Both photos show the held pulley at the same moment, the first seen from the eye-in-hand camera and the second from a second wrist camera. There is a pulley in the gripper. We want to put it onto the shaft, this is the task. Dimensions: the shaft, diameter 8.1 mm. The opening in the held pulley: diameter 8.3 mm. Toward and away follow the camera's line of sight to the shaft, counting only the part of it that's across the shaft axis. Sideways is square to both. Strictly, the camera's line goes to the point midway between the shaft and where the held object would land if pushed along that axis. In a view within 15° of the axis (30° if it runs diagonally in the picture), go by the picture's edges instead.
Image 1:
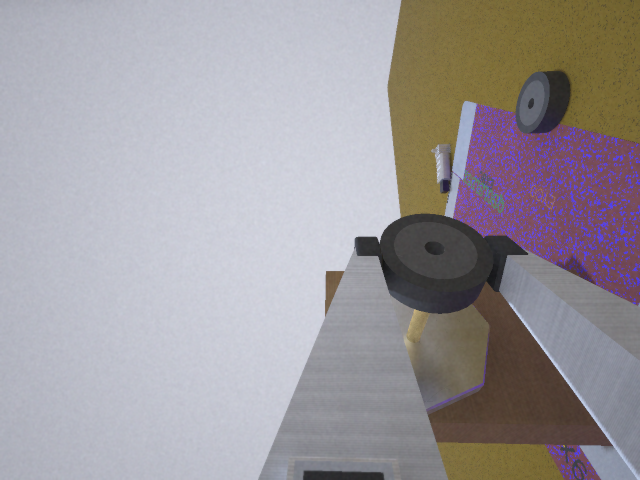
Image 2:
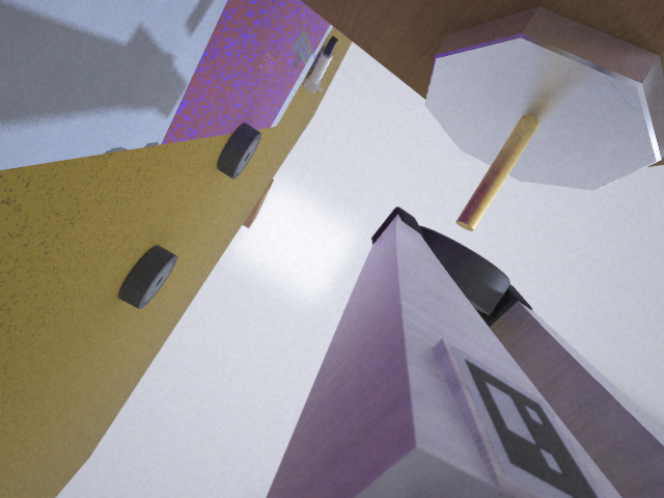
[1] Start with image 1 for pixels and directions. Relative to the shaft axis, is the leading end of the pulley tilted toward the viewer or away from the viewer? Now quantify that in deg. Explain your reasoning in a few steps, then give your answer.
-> Leading end at (427, 271)
10 mm back along its center line: (432, 256)
If it were straight, that would be at (432, 257)
The difference has a component of 0.7 px away from the viewer
At about 1.67 px/mm, that's 0.7 / 1.67 = 0.4 mm
Its back end leans asin(0.4 / 10) = 2° that way, so its leading end points toward the viewer
So: 2° toward
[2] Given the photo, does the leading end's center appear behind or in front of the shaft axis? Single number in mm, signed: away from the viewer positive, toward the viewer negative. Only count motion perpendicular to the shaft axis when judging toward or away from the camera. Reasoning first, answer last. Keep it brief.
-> Image 1: leading end at (427, 271), shaft at (431, 285)
Image 2: leading end at (458, 253), shaft at (464, 226)
Let g be the gap along the axis, d the offset away from image 1's camera, and s the offset to the right in image 1
s ≈ -3.4 mm
In image 1 it looks 5.3 mm out along the axis: 0.62 g + 0.78 d + 0.01 s = 5.3
In image 2 it looks 11.1 mm out along the axis: 0.97 g + 0.16 d - 0.21 s = 11.1
Solving: g = 11.0 mm, d = -1.9 mm
So: -1.9
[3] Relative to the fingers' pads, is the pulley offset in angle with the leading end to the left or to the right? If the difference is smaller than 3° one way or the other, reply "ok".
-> ok
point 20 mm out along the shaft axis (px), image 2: (439, 266)
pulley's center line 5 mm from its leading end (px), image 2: (451, 263)
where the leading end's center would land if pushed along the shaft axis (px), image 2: (472, 231)
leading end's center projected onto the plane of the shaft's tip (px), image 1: (423, 285)
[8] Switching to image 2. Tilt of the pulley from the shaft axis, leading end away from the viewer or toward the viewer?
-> toward
